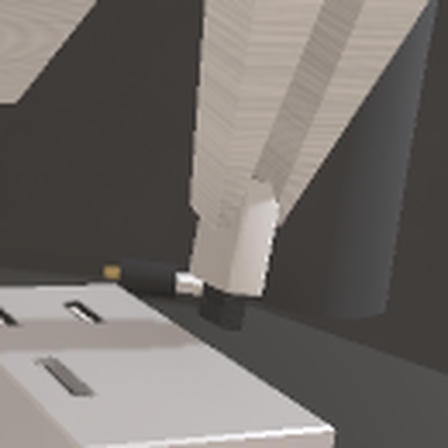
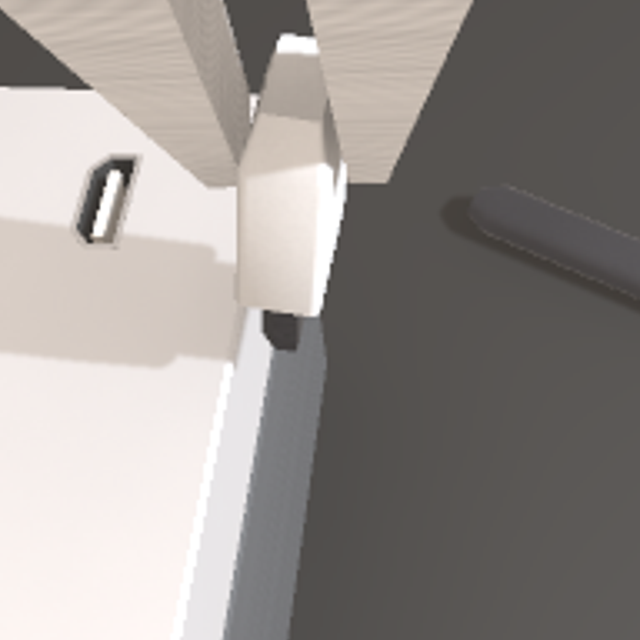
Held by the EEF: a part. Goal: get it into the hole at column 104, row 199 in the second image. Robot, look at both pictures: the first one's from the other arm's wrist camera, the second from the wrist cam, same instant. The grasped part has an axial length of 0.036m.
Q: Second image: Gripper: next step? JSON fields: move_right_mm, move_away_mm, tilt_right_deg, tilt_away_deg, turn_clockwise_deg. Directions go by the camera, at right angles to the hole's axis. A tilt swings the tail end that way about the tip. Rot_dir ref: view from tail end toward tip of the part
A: {"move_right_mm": -18.7, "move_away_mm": 25.7, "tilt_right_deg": -8, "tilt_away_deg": 0, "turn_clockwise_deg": -3}
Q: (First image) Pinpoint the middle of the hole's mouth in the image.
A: (82, 311)
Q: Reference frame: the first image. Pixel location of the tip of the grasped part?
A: (216, 322)
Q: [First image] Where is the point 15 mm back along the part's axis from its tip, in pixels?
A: (228, 260)
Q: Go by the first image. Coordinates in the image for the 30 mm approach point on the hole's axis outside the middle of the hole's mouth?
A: (93, 193)
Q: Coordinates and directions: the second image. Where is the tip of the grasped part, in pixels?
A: (288, 304)
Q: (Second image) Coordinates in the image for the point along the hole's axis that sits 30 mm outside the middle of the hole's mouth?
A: (52, 22)
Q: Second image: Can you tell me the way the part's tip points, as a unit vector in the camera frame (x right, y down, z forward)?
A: [-0.12, 0.69, 0.72]
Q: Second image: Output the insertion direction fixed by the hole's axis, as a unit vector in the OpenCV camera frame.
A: [0.01, 0.66, 0.75]
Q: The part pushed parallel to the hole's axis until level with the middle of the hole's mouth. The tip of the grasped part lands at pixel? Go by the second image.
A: (290, 317)
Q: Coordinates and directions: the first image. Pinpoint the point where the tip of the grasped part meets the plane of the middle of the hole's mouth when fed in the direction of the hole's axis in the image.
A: (215, 332)
